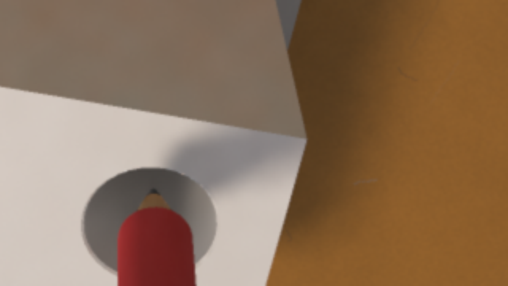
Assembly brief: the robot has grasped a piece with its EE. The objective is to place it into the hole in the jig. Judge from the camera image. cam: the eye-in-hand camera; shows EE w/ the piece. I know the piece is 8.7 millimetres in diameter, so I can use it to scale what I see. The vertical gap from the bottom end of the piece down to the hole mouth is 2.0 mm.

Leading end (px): (153, 191)
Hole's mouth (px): (150, 225)
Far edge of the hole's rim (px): (153, 280)
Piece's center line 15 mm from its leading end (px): (156, 261)
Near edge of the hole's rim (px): (147, 169)
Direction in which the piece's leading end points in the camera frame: [0.04, -0.32, 0.95]
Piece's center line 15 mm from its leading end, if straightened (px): (158, 268)
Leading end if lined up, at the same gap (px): (151, 235)
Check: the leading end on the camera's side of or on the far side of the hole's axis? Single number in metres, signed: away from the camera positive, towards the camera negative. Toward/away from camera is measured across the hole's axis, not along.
-0.006
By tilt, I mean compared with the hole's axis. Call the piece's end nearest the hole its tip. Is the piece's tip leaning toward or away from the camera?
It's leaning away from the camera.
